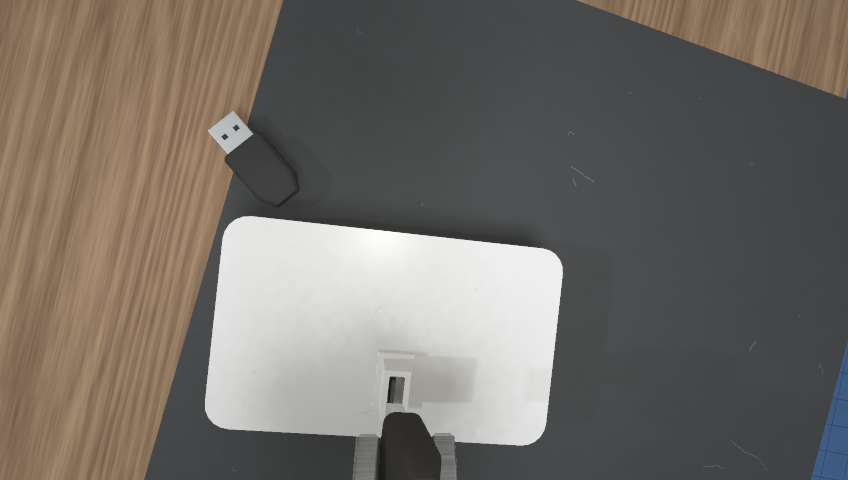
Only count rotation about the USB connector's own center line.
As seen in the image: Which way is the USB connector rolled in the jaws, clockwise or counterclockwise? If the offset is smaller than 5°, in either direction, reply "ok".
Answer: Clockwise
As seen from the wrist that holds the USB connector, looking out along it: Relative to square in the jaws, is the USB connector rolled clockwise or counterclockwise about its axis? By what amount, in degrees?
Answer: Clockwise, 8°
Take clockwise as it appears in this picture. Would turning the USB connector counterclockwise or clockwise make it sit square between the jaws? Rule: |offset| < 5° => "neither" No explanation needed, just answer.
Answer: Counterclockwise
